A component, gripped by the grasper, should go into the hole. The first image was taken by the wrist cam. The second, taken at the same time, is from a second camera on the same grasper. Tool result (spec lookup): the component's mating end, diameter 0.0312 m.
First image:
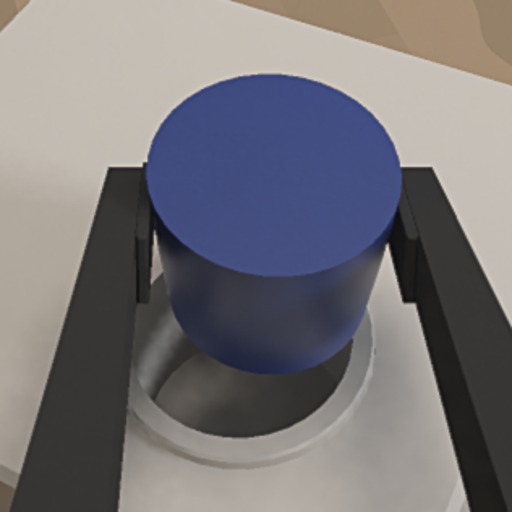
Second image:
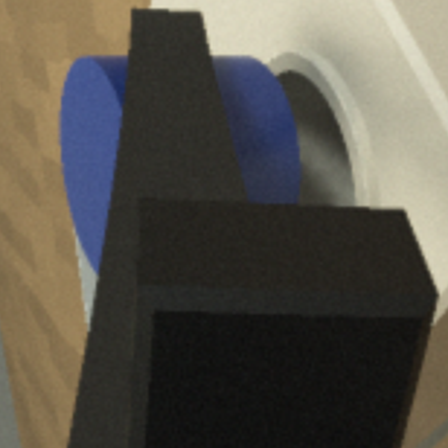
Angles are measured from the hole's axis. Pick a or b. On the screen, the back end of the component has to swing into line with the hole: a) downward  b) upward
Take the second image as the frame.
a
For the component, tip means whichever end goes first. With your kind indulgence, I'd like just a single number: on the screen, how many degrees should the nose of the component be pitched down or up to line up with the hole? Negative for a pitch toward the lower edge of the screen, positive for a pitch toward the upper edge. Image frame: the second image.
+2°
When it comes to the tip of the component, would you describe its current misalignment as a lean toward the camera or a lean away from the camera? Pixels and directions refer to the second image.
Away
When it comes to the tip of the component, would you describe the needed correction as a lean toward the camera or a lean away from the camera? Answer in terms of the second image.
Toward
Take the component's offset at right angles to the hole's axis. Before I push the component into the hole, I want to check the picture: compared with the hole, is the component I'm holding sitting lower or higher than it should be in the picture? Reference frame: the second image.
higher
